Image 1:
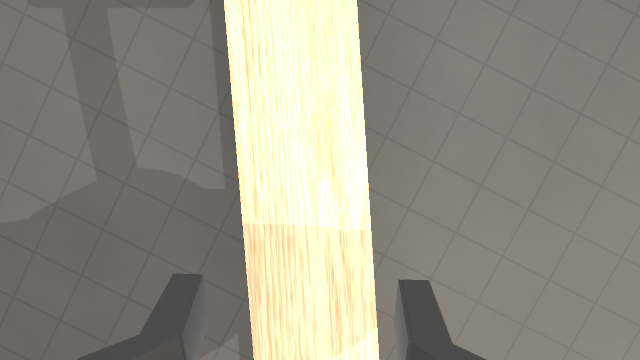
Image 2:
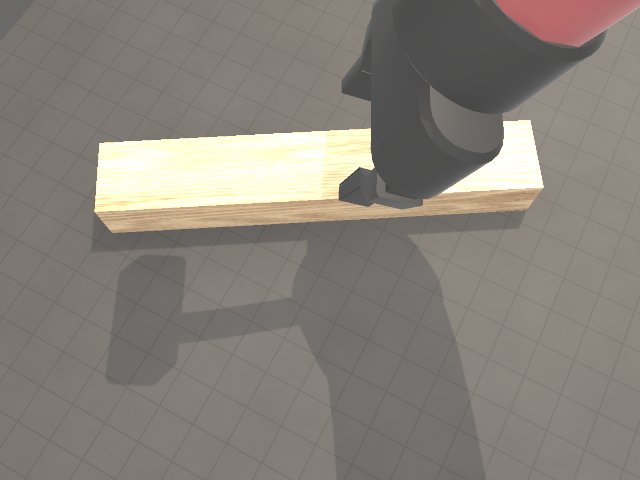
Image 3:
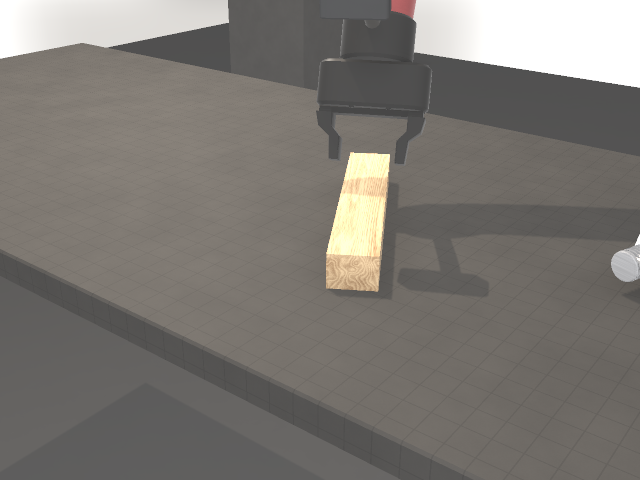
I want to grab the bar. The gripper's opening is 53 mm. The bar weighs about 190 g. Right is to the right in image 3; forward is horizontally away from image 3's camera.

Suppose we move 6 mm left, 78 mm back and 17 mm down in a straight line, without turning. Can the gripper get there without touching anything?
Yes.
